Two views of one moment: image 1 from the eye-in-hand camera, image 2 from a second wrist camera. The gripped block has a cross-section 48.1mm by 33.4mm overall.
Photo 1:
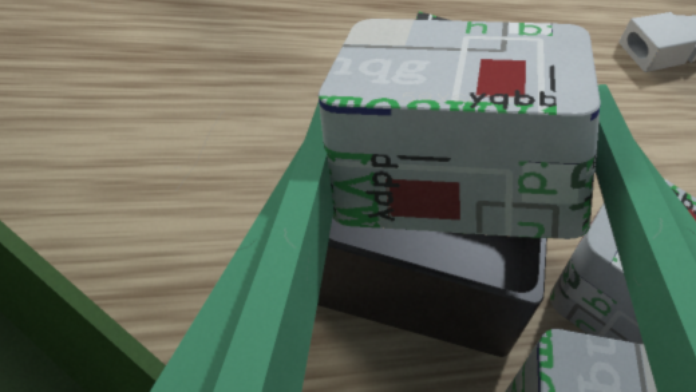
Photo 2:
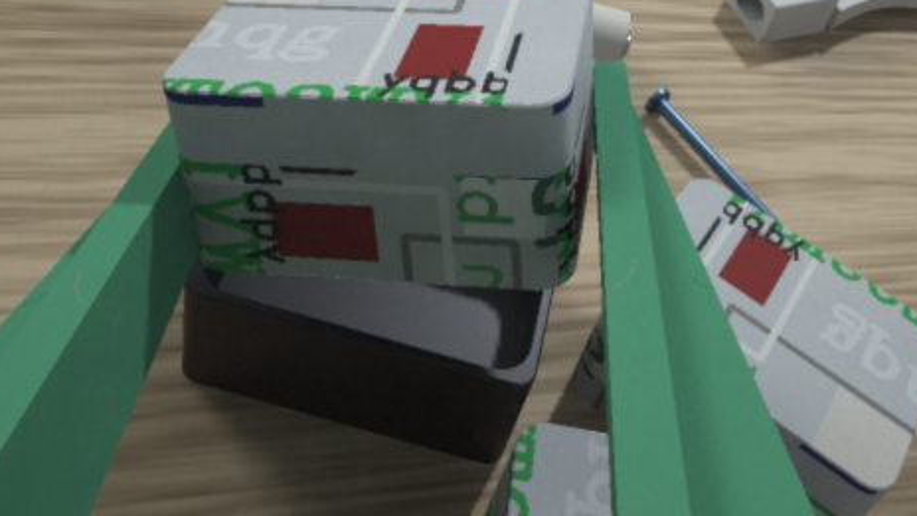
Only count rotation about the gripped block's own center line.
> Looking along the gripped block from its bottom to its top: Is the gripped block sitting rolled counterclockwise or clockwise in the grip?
counterclockwise
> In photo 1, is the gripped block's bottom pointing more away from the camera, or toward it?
away
